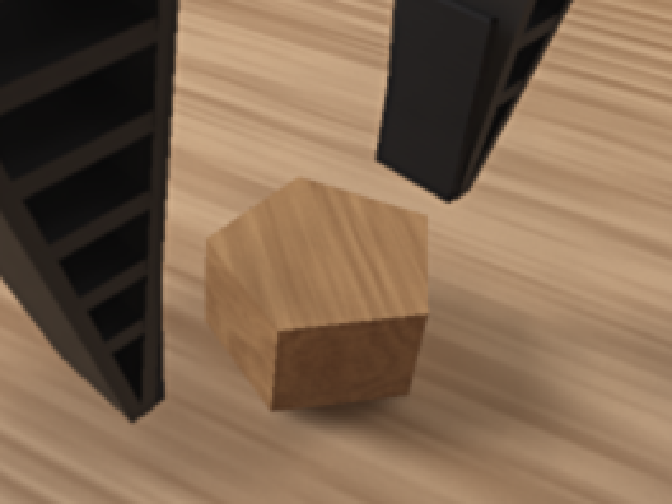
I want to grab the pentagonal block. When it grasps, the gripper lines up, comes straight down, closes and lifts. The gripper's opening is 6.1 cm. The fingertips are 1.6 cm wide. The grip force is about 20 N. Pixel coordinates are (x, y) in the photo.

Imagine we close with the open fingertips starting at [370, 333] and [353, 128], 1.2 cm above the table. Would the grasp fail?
Yes.
